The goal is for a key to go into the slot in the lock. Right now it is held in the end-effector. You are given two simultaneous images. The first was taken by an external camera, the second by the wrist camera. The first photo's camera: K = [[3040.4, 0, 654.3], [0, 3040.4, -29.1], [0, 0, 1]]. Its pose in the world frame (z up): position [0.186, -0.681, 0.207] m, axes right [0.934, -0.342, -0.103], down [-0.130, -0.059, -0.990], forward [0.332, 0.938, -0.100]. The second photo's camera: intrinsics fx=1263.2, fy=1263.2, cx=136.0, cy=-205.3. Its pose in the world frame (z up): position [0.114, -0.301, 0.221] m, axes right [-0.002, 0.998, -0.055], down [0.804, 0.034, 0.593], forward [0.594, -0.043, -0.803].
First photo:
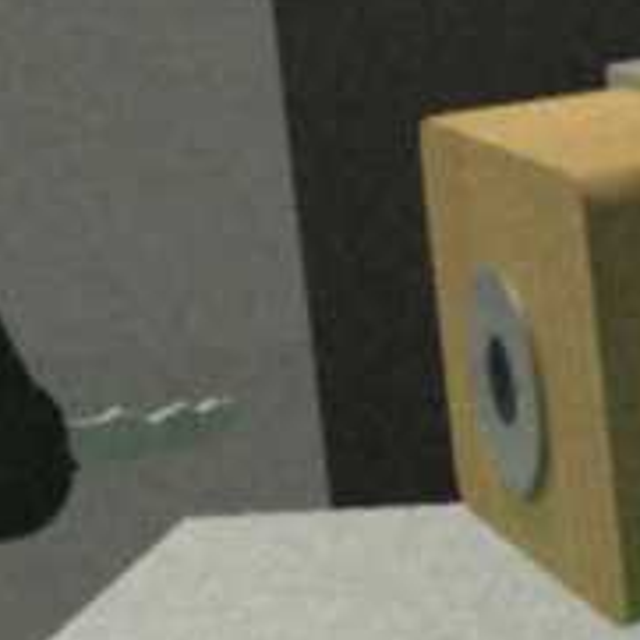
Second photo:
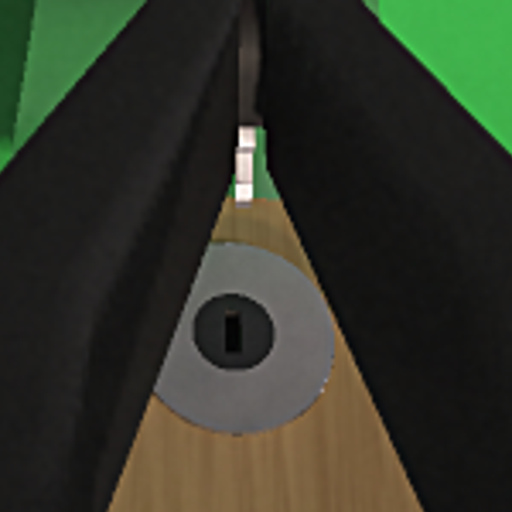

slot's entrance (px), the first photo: (501, 380)
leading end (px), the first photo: (238, 410)
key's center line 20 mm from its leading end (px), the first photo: (87, 440)
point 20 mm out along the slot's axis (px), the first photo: (358, 406)
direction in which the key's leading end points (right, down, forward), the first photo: [0.92, -0.15, 0.36]
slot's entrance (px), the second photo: (233, 331)
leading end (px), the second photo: (243, 201)
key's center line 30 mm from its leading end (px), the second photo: (248, 46)
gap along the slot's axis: 36.1 mm
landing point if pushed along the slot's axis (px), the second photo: (230, 347)
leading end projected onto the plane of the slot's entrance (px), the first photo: (500, 362)
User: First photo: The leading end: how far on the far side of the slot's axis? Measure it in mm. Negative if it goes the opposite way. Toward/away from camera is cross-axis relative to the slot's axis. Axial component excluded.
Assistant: -1.0
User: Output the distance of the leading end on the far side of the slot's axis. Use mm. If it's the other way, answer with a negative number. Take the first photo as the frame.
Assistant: -1.0
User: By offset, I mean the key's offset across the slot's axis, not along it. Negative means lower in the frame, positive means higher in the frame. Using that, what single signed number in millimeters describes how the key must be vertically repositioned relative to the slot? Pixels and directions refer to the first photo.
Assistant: -2.4 mm
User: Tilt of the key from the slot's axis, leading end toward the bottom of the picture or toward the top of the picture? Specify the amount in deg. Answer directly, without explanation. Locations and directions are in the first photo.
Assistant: up, 1 deg
